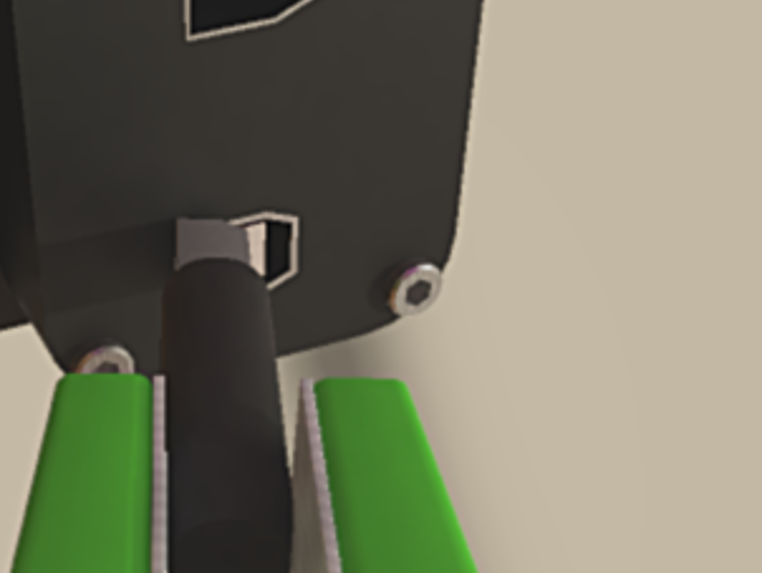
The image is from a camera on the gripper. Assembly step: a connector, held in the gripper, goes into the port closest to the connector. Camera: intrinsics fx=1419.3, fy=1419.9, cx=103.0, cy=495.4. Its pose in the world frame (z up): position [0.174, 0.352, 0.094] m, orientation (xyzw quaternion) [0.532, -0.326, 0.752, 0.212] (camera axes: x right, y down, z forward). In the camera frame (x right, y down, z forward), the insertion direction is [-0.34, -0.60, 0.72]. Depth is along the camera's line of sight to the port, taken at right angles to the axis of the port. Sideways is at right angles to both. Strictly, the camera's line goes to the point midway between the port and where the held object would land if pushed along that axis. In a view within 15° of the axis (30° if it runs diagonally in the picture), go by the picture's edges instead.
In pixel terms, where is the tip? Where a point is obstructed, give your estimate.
(211, 253)
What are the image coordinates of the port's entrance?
(257, 254)
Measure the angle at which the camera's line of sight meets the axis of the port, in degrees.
39.3 degrees
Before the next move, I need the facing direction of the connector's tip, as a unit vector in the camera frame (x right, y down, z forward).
[0.03, -0.61, 0.79]
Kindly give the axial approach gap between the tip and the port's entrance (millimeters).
2 mm
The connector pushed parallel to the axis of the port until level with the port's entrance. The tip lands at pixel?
(205, 246)
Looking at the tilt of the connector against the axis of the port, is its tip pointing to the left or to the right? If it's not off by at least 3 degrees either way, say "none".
right
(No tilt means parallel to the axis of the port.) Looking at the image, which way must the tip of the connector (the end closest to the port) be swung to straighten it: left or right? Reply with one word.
left
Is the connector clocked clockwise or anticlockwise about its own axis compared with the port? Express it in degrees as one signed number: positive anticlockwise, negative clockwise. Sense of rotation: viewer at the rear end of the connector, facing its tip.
-3.9
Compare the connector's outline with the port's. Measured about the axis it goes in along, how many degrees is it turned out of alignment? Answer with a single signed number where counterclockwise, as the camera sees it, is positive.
-3.9 degrees
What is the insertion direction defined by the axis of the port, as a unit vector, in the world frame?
[1.00, -0.09, 0.00]
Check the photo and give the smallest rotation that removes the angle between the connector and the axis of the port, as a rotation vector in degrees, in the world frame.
[2, 22, 3]
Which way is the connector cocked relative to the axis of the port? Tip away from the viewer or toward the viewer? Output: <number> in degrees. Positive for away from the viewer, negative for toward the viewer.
+15.3
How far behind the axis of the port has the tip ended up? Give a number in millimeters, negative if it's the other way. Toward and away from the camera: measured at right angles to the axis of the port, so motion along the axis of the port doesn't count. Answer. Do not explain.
-6
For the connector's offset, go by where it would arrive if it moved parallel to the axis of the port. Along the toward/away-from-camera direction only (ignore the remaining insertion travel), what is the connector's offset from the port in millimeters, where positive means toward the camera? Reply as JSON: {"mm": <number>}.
{"mm": 6}
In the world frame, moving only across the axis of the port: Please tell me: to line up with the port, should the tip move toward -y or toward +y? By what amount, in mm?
-y, 3 mm
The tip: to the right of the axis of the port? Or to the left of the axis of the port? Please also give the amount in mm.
left, 4 mm
